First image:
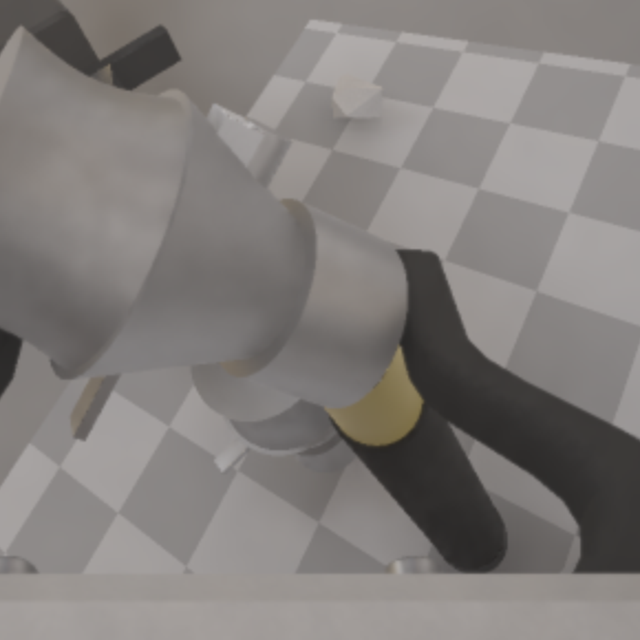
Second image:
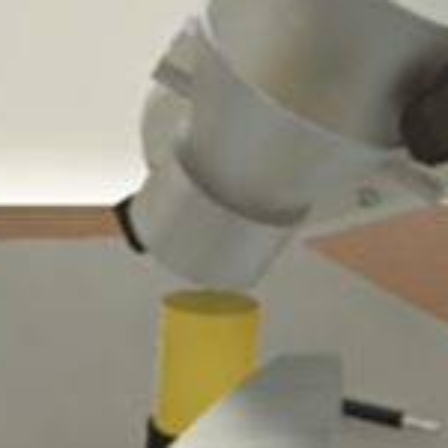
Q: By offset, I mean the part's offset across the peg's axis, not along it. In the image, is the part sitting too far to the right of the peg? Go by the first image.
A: Yes
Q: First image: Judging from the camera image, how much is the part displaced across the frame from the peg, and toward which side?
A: 4 mm toward the right
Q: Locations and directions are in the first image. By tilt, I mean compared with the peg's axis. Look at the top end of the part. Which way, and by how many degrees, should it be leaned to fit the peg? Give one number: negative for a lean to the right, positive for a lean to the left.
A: -34.5°
